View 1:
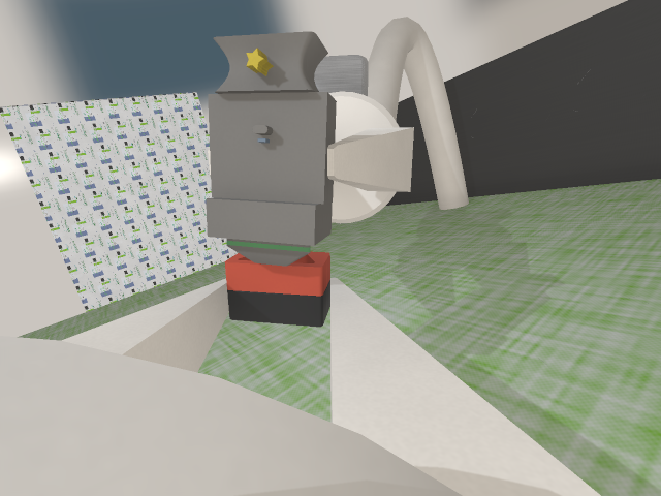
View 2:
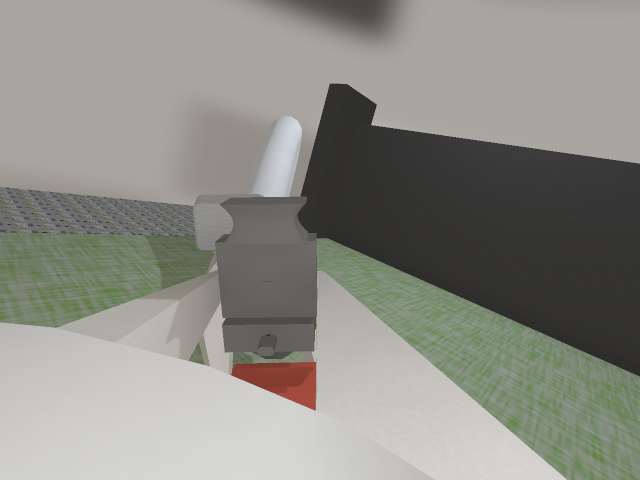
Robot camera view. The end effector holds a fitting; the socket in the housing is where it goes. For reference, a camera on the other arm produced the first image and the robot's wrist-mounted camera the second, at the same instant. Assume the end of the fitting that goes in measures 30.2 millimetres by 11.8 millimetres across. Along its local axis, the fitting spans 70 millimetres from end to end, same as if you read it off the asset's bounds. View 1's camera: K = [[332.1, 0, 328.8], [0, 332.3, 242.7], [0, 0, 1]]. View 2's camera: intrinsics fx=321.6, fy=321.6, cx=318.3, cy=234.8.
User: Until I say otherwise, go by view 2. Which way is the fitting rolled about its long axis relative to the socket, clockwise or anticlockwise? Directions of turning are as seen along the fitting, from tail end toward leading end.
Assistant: clockwise

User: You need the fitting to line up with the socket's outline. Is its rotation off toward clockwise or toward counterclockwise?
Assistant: It's off toward clockwise.

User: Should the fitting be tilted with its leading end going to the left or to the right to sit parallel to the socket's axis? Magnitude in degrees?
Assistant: 2.1 degrees left

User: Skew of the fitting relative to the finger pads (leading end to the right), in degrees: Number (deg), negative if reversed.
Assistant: 1.7

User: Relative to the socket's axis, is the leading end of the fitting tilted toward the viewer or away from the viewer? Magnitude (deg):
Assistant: 2.5 degrees away

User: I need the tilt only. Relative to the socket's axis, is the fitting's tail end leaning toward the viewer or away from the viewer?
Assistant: toward

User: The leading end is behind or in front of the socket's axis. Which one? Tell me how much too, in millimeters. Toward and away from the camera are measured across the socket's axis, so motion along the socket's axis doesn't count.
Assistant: 12.7 mm behind

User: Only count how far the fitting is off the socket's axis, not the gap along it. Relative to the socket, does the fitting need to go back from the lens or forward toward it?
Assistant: Forward toward the lens, 12.7 mm.
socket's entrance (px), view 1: (279, 257)
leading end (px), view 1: (272, 262)
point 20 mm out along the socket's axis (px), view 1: (277, 207)
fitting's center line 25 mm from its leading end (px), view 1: (273, 192)
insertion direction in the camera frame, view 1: [0.00, 0.97, 0.25]
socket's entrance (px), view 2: (276, 376)
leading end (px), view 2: (274, 355)
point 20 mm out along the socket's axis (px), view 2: (275, 332)
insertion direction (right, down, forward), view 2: [-0.02, 0.98, 0.21]
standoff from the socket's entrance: 1.7 mm
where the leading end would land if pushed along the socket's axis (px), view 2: (274, 359)
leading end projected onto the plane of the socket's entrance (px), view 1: (273, 267)

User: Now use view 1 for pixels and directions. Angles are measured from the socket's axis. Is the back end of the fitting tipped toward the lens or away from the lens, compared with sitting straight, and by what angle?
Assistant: Away from the lens, 1.9°

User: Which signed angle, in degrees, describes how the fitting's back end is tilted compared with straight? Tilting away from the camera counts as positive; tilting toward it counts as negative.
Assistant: +1.9°
